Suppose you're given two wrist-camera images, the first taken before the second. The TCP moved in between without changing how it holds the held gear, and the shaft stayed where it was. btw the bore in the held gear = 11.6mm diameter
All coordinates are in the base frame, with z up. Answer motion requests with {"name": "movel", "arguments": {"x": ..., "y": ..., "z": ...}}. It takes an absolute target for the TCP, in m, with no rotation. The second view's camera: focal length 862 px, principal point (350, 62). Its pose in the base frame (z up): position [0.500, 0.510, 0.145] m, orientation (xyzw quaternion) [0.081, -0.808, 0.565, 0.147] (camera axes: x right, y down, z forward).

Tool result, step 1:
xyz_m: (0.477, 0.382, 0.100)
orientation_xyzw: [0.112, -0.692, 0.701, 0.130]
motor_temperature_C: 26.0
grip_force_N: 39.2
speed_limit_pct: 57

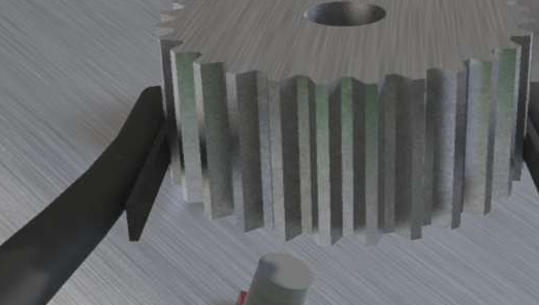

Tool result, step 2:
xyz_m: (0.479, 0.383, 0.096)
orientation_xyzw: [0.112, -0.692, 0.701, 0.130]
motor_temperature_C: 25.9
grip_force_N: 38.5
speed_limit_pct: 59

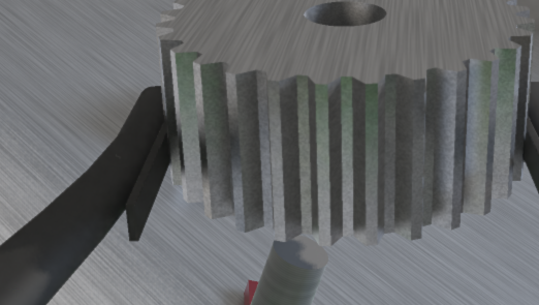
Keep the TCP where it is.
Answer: {"name": "movel", "arguments": {"x": 0.479, "y": 0.383, "z": 0.096}}
